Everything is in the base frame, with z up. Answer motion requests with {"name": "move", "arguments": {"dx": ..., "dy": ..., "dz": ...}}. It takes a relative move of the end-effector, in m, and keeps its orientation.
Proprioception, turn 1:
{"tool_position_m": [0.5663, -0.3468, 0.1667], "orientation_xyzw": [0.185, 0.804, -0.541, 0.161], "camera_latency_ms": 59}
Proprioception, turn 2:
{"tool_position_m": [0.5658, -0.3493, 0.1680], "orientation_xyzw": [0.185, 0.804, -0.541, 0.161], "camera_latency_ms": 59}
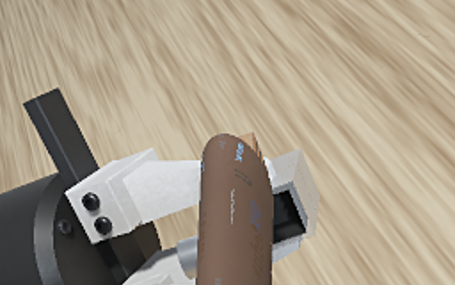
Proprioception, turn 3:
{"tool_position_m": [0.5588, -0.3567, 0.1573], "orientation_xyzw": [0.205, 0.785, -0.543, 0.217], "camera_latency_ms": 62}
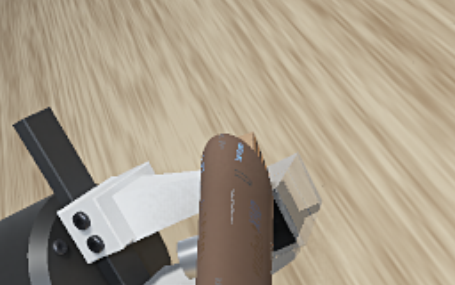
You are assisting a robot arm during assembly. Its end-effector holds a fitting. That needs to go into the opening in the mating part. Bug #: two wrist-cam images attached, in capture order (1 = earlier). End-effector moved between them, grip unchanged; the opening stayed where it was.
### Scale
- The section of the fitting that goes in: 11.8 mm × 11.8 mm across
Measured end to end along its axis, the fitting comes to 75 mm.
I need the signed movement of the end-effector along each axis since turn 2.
[-0.0070, -0.0074, -0.0107]

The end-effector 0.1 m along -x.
{"name": "move", "arguments": {"dx": -0.1000, "dy": 0.0000, "dz": 0.0000}}

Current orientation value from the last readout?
[0.205, 0.785, -0.543, 0.217]
